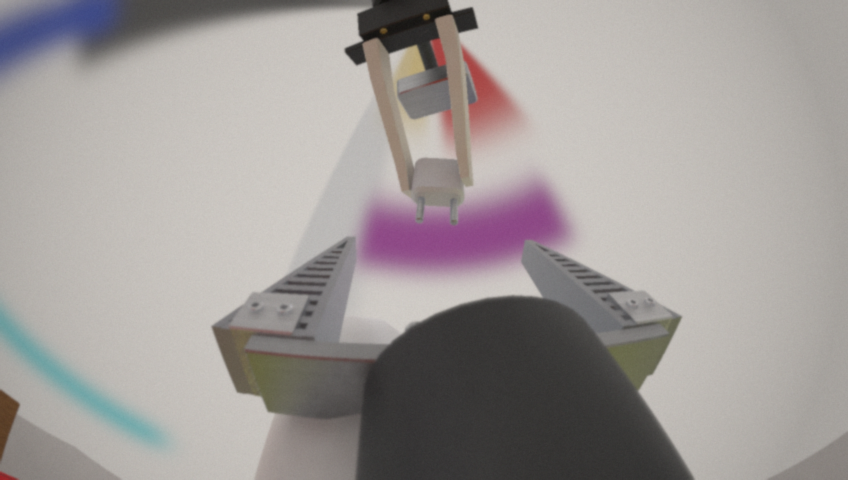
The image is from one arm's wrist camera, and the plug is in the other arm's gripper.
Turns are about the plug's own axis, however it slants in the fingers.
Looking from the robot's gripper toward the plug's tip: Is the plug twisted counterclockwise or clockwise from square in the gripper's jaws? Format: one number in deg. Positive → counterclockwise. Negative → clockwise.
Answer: 19.2

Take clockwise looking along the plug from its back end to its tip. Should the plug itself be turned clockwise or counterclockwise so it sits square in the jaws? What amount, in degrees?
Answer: Clockwise, 19.2°

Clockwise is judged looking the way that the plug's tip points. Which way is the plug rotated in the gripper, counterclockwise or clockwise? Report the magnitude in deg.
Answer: Counterclockwise, 19.2°

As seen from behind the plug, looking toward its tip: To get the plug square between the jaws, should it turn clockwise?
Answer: Yes
